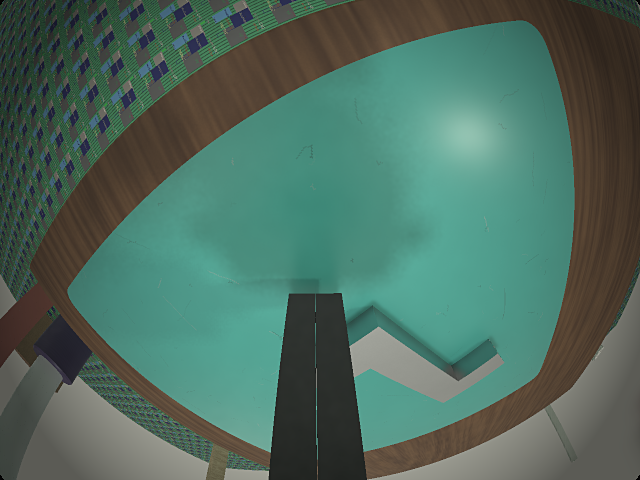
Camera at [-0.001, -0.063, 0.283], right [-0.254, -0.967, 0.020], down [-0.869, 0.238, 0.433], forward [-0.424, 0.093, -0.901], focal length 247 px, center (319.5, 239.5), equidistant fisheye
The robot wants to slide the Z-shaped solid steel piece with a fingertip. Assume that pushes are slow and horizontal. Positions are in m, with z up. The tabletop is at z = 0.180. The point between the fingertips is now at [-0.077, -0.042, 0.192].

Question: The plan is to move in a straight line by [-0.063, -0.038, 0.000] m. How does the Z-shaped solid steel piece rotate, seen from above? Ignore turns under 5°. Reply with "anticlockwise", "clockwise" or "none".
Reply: none

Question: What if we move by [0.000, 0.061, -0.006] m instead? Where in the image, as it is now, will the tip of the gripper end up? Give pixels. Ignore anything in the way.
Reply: [212, 315]

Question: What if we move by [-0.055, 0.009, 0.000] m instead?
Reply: [324, 369]
